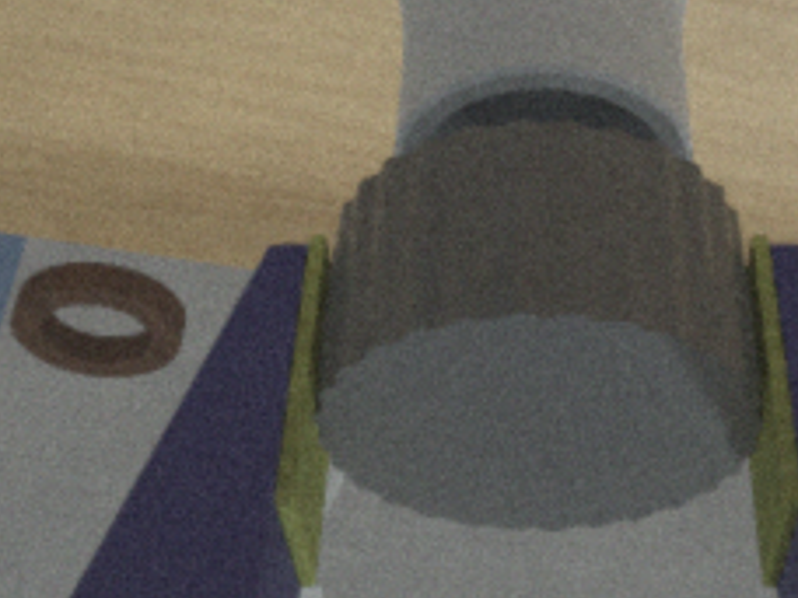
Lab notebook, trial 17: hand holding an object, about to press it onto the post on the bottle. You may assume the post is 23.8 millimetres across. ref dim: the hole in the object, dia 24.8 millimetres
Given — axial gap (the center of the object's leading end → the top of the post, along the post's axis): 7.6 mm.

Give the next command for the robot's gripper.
It's lined up and straight, so guide it straight on.
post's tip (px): (543, 169)
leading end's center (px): (538, 249)
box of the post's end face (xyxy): [400, 73, 687, 251]
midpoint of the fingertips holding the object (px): (539, 283)
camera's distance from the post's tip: 11.3 cm
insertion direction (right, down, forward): [0.00, -0.72, 0.69]
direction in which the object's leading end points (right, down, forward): [0.00, -0.73, 0.69]
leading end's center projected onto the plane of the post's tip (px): (538, 170)
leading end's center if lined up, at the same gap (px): (543, 248)
